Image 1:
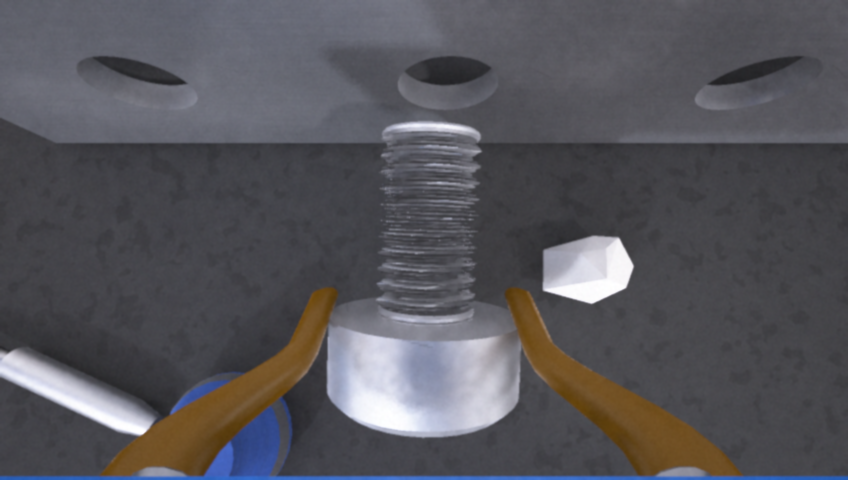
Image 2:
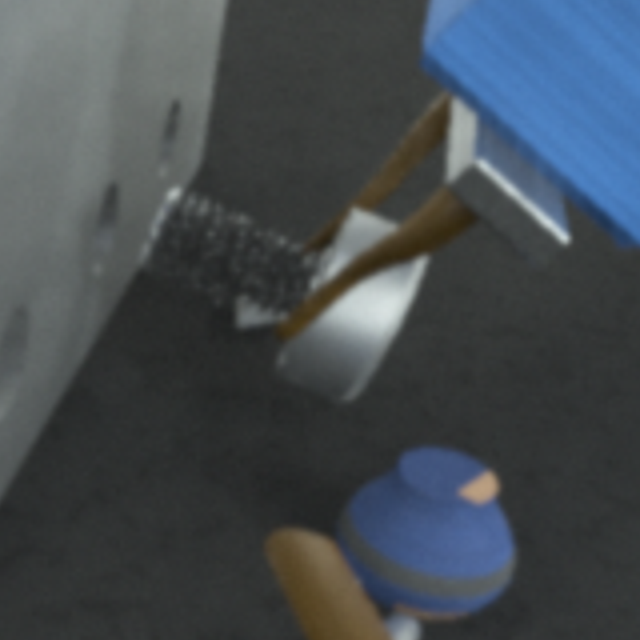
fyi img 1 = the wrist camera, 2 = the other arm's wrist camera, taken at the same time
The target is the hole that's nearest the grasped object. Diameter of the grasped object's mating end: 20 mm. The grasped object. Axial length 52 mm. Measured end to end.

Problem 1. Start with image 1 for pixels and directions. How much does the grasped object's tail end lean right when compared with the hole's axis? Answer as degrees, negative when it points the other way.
-2
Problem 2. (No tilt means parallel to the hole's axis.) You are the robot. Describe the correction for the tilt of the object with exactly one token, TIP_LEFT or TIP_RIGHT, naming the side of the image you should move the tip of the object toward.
TIP_LEFT
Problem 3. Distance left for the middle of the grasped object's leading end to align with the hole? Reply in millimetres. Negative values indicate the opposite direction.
-3
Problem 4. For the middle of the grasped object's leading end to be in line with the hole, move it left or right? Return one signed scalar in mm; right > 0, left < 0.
3
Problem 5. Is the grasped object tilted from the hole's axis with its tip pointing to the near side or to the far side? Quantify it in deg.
near side, 12°
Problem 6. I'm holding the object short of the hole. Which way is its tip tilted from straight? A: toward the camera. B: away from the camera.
A
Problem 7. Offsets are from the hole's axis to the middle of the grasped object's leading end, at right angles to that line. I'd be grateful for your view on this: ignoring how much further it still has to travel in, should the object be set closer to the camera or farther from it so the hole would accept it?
farther
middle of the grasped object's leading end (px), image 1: [431, 132]
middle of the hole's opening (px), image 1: [447, 86]
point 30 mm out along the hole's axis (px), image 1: [449, 225]
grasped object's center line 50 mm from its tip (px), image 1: [422, 381]
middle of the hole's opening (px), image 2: [105, 228]
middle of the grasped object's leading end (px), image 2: [156, 227]
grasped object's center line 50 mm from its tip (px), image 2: [377, 319]
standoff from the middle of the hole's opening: 12 mm
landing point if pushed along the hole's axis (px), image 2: [103, 218]
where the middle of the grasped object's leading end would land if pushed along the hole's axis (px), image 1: [431, 75]
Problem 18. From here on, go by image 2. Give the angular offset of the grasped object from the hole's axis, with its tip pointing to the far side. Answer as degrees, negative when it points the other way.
-3
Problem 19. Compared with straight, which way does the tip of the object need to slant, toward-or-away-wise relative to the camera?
Away from the camera
